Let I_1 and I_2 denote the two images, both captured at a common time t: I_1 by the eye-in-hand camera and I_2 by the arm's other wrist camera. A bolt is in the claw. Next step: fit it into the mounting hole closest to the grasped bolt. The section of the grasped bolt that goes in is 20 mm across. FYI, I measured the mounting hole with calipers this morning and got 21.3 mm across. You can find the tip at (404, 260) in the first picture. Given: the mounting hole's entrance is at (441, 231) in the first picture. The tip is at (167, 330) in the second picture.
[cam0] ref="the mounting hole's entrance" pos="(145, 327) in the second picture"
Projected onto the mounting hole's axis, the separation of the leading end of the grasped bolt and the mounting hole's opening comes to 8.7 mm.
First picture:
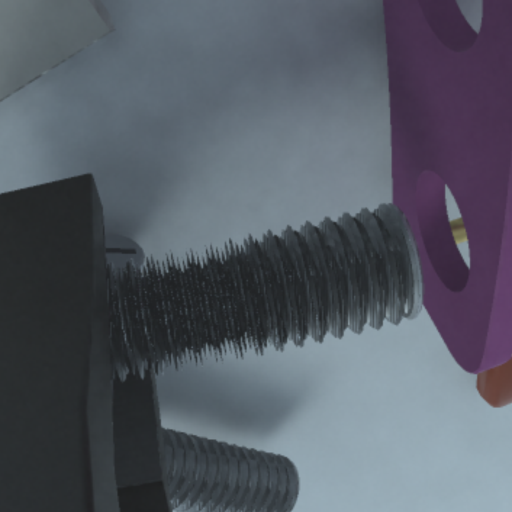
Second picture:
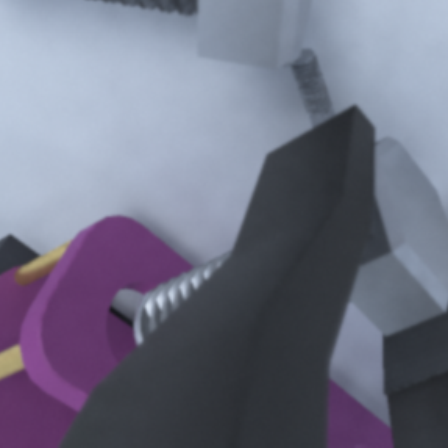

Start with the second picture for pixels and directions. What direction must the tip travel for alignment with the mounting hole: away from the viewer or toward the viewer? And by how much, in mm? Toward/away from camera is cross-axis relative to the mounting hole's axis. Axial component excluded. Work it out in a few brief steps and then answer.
The second picture: tip at (167, 330), mounting hole at (145, 327)
The first picture: tip at (404, 260), mounting hole at (441, 231)
Let g be the gap along the axis, d the offset away from the second picture's camera, and s the offset downward in the second picture
s ≈ 2.6 mm
In the second picture it looks 3.8 mm out along the axis: 0.67 g + 0.74 d - 0.01 s = 3.8
In the first picture it looks 7.2 mm out along the axis: 0.94 g + 0.02 d - 0.35 s = 7.2
Solving: g = 8.7 mm, d = -2.7 mm
Answer: Away, 2.7 mm
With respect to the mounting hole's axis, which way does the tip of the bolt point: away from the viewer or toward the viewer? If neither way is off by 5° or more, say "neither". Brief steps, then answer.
If it were straight, the bolt would be seen about 44° from end-on
It's seen about 47° from end-on
Its tail end leans 47 - 44 = 3° away from the viewer, so its tip points toward the viewer
Answer: neither
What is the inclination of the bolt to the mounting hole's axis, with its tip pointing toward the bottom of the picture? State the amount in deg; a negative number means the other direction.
1
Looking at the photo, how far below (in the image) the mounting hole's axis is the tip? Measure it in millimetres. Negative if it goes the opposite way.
2.6
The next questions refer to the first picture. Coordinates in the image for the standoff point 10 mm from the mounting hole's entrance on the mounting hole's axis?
(388, 248)
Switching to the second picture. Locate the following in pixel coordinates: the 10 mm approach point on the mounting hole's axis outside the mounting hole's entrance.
(176, 313)
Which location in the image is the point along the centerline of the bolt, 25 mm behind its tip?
(255, 290)
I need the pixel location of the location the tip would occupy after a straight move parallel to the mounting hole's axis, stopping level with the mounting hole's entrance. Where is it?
(140, 342)
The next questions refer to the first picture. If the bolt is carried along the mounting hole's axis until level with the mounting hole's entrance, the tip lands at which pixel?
(451, 245)
